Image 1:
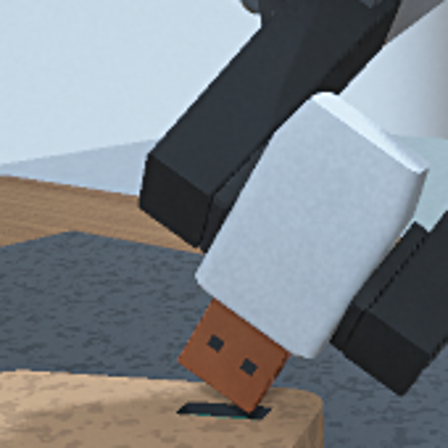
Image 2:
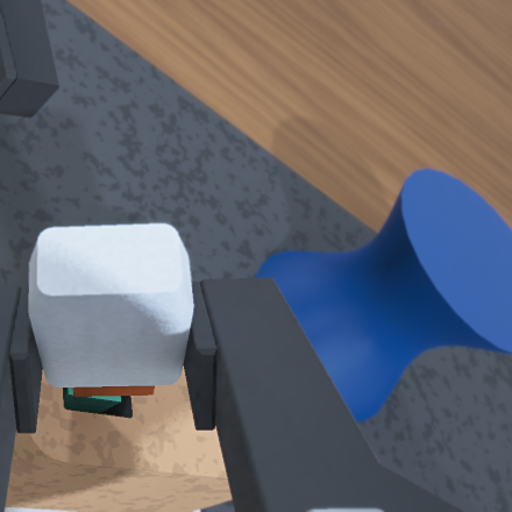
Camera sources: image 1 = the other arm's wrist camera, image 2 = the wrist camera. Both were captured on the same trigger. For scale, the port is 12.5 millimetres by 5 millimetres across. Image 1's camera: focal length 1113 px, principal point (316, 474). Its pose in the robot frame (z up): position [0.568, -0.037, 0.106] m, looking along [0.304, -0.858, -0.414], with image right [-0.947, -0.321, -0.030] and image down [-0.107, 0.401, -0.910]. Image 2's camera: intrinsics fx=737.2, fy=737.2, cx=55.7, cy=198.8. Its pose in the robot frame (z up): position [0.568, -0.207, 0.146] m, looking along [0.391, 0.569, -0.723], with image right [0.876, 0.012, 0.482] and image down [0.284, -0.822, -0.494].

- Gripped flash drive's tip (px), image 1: (218, 382)
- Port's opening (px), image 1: (224, 410)
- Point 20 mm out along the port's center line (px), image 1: (214, 265)
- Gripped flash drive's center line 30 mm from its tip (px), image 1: (333, 195)
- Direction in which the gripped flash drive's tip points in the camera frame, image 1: [-0.50, 0.71, 0.49]
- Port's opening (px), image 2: (98, 398)
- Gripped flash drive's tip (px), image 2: (113, 381)
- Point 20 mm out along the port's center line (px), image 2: (175, 353)
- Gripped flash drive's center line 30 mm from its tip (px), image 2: (109, 295)
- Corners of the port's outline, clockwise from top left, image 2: (62, 376), (130, 387), (133, 418), (63, 409)
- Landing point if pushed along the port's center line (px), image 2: (98, 390)
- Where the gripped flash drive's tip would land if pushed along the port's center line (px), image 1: (220, 413)

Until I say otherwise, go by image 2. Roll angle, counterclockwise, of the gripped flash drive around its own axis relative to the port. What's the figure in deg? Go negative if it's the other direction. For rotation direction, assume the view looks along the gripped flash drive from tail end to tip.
-2.5

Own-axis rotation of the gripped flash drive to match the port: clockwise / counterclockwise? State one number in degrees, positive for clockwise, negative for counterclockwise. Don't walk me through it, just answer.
-2.5

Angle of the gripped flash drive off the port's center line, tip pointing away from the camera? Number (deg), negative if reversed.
29.3

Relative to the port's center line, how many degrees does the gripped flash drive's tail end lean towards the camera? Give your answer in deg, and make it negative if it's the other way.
29.3

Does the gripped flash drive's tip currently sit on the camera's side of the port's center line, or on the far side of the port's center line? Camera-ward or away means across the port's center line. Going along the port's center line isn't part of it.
Far side

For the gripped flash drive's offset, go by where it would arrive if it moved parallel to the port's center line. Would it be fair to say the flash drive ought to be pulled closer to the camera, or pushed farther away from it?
pulled

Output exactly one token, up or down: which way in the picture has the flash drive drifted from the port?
up

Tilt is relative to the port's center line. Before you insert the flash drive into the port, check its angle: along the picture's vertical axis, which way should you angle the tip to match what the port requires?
Up

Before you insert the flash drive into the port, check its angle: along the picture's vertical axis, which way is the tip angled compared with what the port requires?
Down
